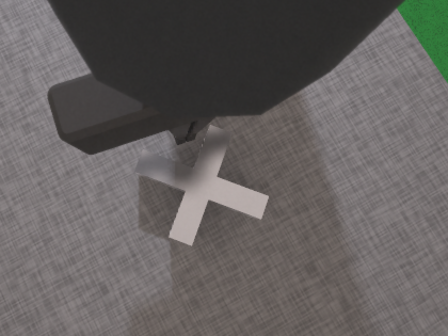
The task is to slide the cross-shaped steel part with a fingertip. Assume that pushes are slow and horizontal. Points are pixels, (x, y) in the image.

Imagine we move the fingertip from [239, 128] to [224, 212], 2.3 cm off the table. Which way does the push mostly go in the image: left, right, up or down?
down

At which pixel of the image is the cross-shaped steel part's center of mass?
[199, 185]

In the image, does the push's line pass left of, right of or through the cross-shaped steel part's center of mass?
Right of it

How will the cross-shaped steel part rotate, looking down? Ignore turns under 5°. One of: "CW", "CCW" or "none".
CW
